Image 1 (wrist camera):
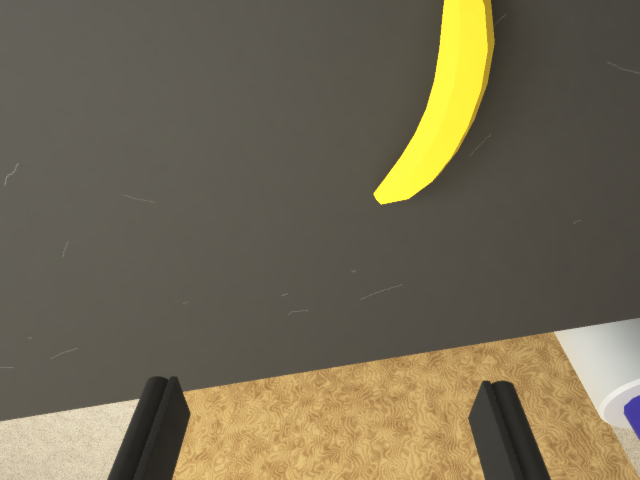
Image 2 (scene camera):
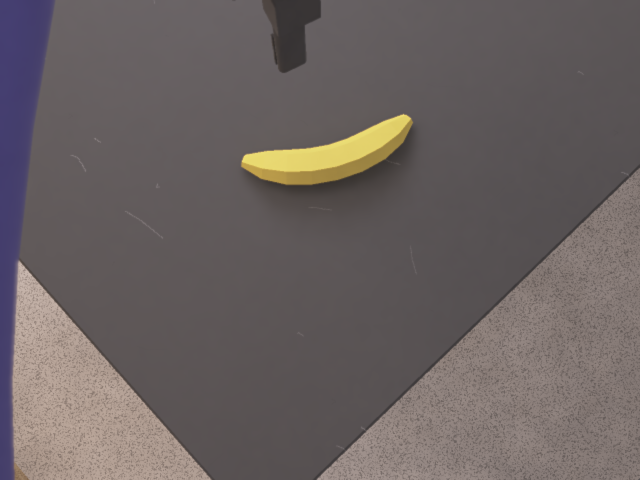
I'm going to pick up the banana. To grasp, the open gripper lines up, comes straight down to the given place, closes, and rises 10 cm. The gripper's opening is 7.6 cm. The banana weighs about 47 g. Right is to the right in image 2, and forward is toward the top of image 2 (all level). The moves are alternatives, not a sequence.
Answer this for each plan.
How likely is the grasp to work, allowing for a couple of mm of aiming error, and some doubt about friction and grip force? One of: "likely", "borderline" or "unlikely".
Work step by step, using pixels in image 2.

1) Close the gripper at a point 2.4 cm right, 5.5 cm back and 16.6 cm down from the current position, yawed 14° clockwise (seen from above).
Open fingertips: [295, 123] and [318, 219]
Their height above the table: 0.5 cm
Way in: clear.
The fingers overlap it by 1.9 cm from their tips.
Width at the pads: 2.8 cm
Once gripped, the pads press on it head-on.
Weight: about 47 g
Center of mass: [331, 156], 1.9 cm horizontally from the middle of where it's gripped
The pads can hold that.
Answer: likely

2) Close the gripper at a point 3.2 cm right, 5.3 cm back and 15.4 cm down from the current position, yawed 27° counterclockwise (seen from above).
Open fingertips: [275, 134] and [358, 194]
Their height above the table: 1.7 cm
Way in: clear.
The fingers overlap it by 0.7 cm from their tips.
They meet a corner or a slope.
That's too steep for friction to hold.
Answer: unlikely

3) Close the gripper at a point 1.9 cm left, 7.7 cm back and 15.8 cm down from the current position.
Open fingertips: [224, 153] and [270, 242]
Their height above the table: 1.2 cm
Way in: clear.
Between the pads: nothing. They close 0.4 cm to the side of it.
Answer: unlikely
